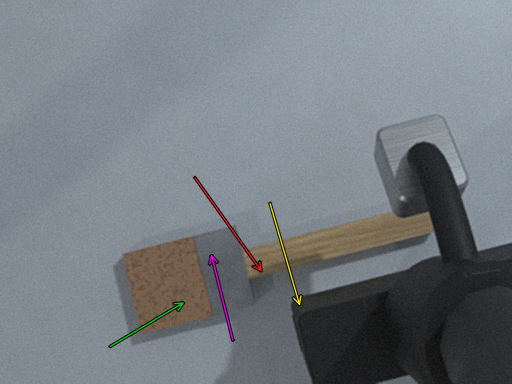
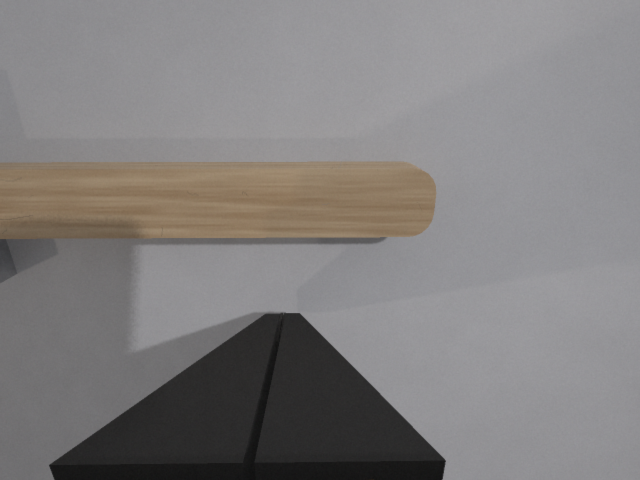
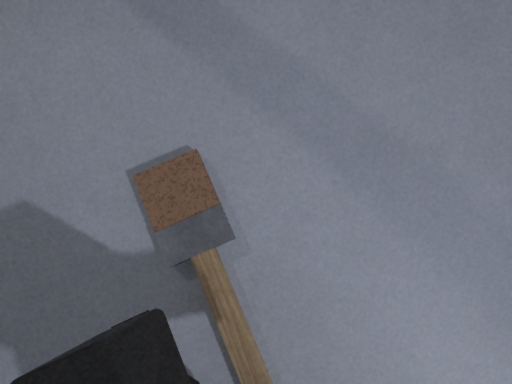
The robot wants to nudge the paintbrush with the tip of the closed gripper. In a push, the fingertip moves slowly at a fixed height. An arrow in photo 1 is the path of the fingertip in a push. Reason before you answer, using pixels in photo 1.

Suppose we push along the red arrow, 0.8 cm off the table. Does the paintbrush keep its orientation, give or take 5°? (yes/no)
Center of mass: (251, 262)
Path: (194, 177) to (261, 270)
Looking along the push, its line passes 0.2 cm left of the center of mass.
That leaves almost no lever to turn it.
Answer: yes
